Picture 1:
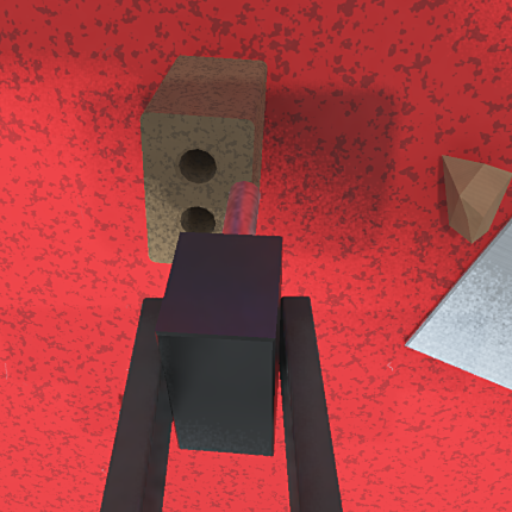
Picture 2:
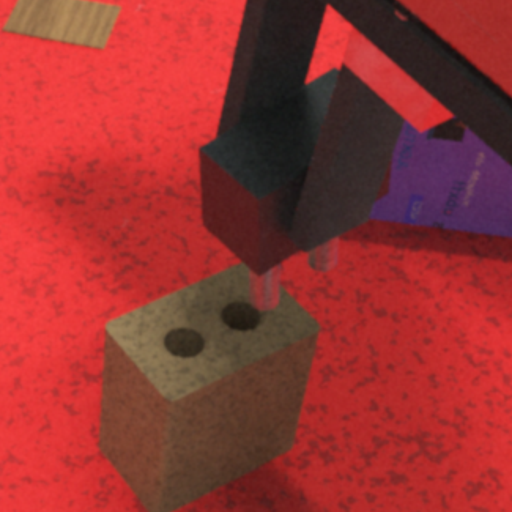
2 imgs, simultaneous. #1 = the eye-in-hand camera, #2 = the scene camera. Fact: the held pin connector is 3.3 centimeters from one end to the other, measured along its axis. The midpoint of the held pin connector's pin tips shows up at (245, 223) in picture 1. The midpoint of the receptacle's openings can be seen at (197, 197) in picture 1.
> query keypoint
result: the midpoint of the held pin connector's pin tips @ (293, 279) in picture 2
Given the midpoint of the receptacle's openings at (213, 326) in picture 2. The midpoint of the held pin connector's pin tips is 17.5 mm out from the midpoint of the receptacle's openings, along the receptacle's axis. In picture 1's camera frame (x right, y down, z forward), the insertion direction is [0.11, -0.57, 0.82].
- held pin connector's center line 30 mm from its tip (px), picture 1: (223, 381)
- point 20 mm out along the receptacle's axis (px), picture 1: (177, 257)
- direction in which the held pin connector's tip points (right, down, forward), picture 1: [0.11, -0.69, 0.71]
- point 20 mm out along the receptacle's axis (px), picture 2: (225, 241)
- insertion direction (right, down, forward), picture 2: [-0.05, 0.67, 0.74]
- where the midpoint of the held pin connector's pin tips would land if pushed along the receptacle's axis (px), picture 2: (278, 353)
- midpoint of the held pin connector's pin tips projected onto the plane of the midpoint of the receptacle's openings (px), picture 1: (254, 173)
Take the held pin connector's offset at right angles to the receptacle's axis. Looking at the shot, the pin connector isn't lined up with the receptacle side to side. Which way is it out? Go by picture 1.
Right
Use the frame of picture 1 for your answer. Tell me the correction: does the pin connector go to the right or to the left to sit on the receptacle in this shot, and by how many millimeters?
To the left, 9 millimeters
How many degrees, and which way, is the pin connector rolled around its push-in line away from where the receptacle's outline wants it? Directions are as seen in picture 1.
3° counterclockwise.
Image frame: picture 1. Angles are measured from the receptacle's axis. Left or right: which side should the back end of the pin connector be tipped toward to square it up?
Left
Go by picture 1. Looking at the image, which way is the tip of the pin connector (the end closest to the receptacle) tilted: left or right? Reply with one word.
left
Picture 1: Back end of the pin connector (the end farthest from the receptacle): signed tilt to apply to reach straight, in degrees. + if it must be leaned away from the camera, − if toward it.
-9°
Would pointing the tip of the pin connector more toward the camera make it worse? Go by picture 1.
Yes
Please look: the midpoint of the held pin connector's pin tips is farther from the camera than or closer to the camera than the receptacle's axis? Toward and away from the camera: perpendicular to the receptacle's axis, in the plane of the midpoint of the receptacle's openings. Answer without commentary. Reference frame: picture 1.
closer
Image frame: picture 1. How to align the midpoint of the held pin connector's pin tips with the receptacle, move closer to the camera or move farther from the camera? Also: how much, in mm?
farther, 8 mm
